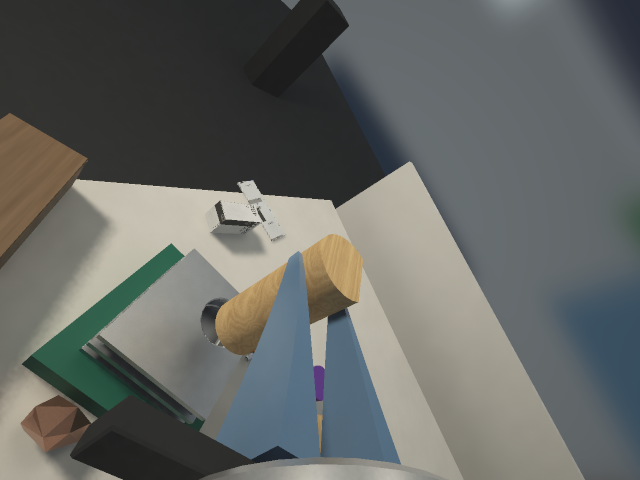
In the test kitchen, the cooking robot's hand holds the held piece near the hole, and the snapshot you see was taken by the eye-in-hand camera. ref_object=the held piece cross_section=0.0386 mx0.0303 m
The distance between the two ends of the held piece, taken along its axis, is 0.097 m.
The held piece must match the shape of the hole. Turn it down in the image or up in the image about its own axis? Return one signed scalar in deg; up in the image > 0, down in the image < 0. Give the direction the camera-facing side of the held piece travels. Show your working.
Across its tip, its midline runs from (223, 313) to (257, 337)
Matched to the hole, that would run from (224, 311) to (256, 340)
So it's rolled about 7° down in the image
So: 7
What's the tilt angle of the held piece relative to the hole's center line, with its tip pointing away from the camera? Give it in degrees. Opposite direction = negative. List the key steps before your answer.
If it were straight, the held piece would be seen about 40° from end-on
It's seen about 38° from end-on
Its tail end leans 40 - 38 = 2° closer to the camera, so its tip points farther from the camera
So: 2
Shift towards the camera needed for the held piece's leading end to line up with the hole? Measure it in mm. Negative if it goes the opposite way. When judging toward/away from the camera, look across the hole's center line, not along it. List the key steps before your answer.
Tip at (241, 326), hole at (224, 321)
Gap along the axis ≈ 38.9 mm
Pushed straight in, it lands at (209, 341)
Its miss has a component of 21.3 px closer to the camera
Scale that way ≈ 1.13 px/mm
Offset = 21.3 / 1.13 = 18.8 mm
So: -18.8
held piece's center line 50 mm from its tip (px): (288, 299)
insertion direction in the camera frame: [-0.74, 0.44, 0.51]
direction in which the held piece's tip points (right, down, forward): [-0.71, 0.47, 0.53]
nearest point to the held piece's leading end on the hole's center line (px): (254, 305)
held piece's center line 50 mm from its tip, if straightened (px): (291, 301)
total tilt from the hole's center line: 3°
